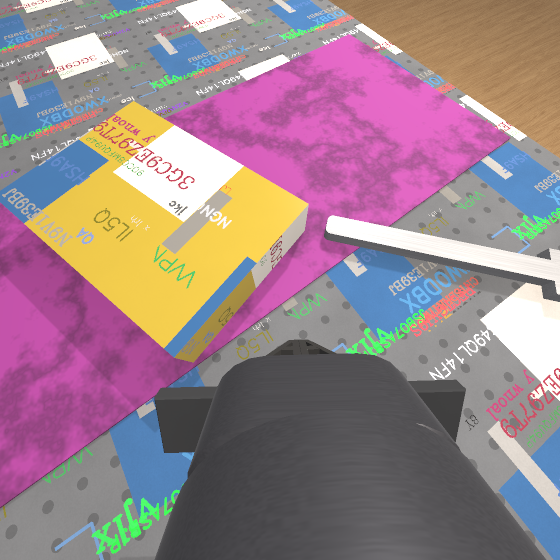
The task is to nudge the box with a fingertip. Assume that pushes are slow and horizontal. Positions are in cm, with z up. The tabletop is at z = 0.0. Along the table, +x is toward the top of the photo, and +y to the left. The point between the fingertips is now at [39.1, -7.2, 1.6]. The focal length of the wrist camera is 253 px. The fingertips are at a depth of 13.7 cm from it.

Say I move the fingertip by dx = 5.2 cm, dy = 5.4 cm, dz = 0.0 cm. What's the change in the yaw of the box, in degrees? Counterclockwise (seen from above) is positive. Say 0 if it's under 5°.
0

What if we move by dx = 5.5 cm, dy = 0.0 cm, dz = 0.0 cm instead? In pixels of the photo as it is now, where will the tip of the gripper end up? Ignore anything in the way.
[296, 257]

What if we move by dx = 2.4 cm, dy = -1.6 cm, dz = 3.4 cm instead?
[335, 283]

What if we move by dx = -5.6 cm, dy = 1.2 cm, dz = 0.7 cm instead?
[276, 479]

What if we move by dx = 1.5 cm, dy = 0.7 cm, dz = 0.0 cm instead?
[285, 320]
